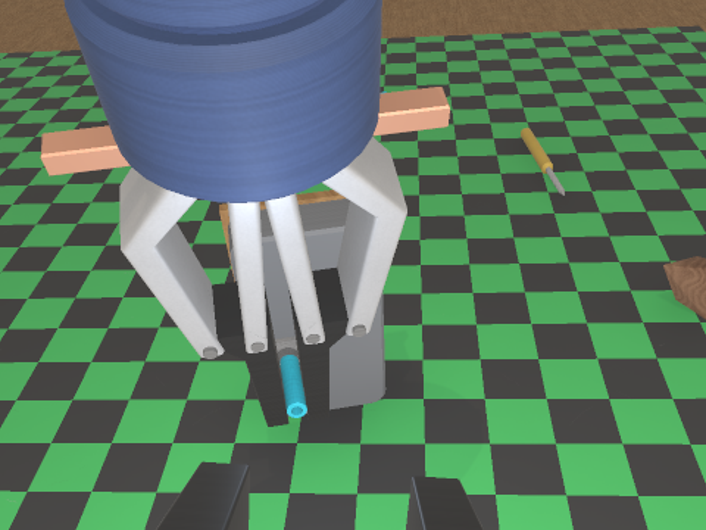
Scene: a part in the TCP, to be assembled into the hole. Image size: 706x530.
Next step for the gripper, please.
It's lined up and straight, so guide it straight in.
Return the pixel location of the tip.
(289, 362)
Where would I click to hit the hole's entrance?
(287, 356)
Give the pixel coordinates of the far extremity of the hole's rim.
(289, 365)
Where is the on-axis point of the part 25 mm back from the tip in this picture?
(295, 403)
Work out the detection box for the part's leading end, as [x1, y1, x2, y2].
[279, 354, 298, 369]
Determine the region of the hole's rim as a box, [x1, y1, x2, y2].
[276, 347, 299, 365]
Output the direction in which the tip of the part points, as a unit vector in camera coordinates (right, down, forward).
[-0.17, -0.70, 0.69]
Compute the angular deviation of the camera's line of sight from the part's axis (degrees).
39 deg
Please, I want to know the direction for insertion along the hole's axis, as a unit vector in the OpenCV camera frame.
[-0.18, -0.71, 0.68]
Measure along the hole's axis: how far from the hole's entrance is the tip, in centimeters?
0.34 cm
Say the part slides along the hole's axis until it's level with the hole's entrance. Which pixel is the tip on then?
(288, 356)
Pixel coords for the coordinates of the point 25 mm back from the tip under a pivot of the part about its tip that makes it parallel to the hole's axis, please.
(296, 403)
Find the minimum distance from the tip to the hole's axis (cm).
0.04 cm
